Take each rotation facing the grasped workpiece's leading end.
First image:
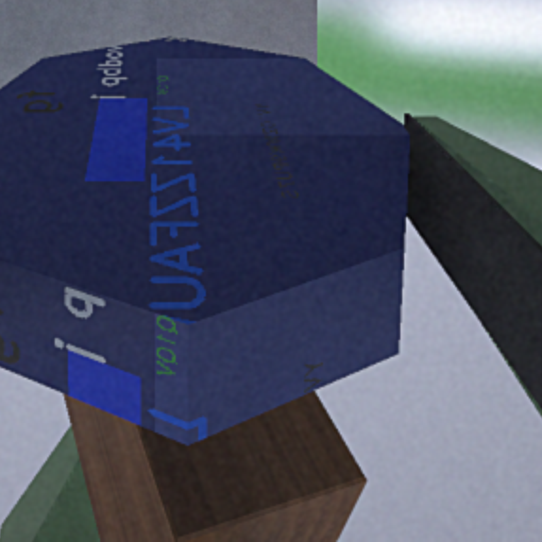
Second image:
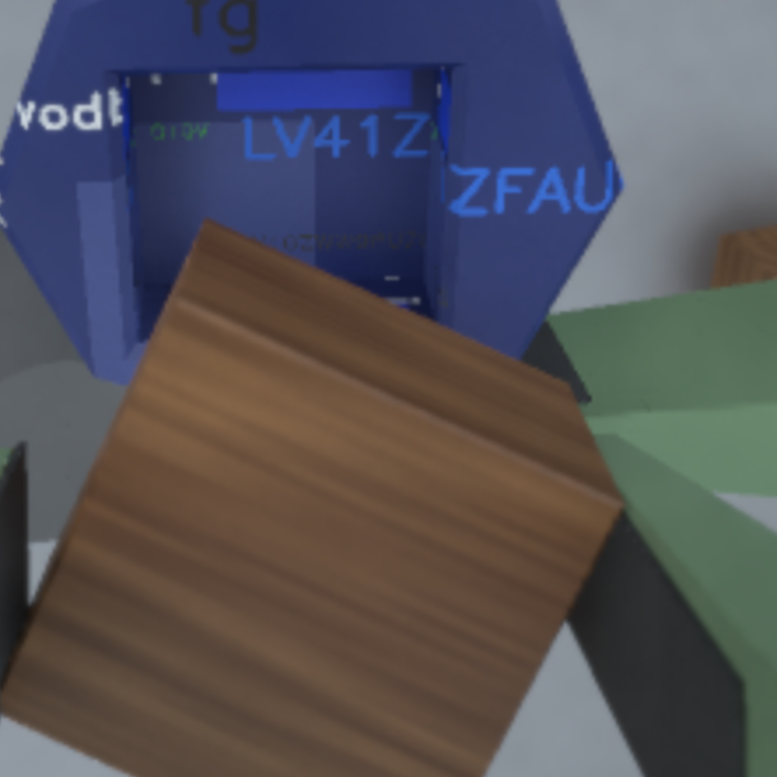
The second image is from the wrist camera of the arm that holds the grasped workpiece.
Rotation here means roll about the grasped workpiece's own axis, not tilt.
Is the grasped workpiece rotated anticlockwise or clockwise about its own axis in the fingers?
anticlockwise
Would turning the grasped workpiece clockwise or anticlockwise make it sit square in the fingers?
clockwise
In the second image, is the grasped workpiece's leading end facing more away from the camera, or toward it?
away
